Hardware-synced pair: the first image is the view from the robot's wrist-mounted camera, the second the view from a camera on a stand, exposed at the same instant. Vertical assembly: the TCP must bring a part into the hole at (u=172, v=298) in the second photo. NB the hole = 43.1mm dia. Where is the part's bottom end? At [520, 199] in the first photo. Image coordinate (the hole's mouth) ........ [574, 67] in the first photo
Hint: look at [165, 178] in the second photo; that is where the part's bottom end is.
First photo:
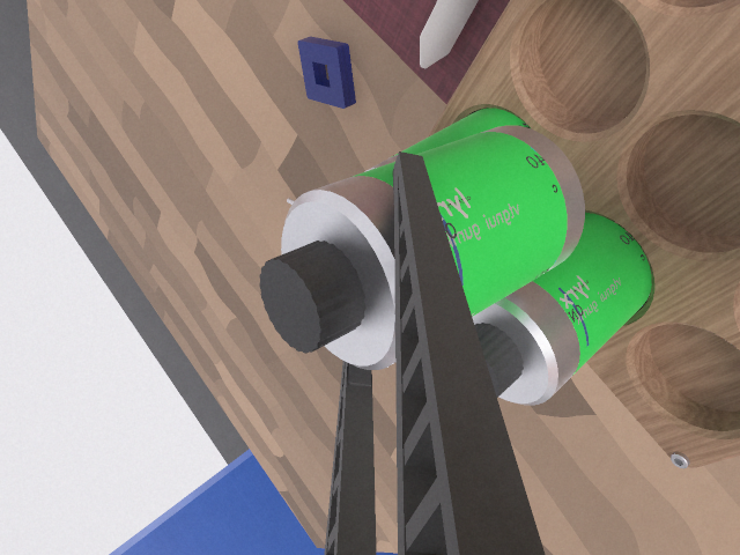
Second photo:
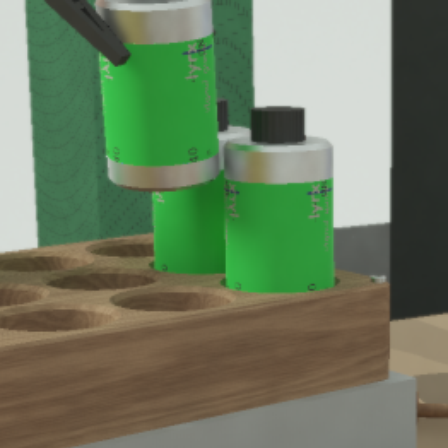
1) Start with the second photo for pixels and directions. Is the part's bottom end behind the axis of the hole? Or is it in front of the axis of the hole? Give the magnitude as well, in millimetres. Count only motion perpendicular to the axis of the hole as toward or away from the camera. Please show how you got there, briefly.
The second photo: leading end at [165, 178], hole at [172, 298]
The first photo: leading end at [520, 199], hole at [574, 67]
Let g be the gap along the axis, d the offset away from the second photo's camera, and s the offset to the right in the second photo
s ≈ -1.5 mm
In the second photo it looks 45.5 mm out along the axis: 0.98 g + 0.2 d = 45.5
In the first photo it looks 24.9 mm across the axis (down is positive): 0.98 d - 0.22 s = 24.9
Solving: g = 41.3 mm, d = 25.1 mm
Answer: 25.1 mm behind

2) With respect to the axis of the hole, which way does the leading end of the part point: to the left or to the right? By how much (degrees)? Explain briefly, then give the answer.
Leading end at [165, 178]
50 mm back along its center line: [156, 46]
If it were straight, that would be at [160, 43]
The difference has a component of 4.4 px to the left
At about 2.72 px/mm, that's 4.4 / 2.72 = 1.6 mm
Its tail end leans asin(1.6 / 50) = 2° that way, so its leading end points to the right
Answer: 2° right

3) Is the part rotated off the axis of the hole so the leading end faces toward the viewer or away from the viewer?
away
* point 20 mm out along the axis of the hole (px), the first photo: [536, 88]
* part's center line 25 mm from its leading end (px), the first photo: [462, 226]
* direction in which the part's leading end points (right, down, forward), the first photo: [0.73, -0.35, 0.58]
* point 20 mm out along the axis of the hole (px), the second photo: [171, 245]
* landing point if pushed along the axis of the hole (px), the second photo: [168, 285]
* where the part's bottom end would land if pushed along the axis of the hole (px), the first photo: [598, 145]

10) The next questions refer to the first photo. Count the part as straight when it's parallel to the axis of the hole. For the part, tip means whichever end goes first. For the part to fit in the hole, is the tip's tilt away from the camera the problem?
Yes

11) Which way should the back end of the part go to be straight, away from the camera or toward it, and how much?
Away from the camera, 4 degrees.
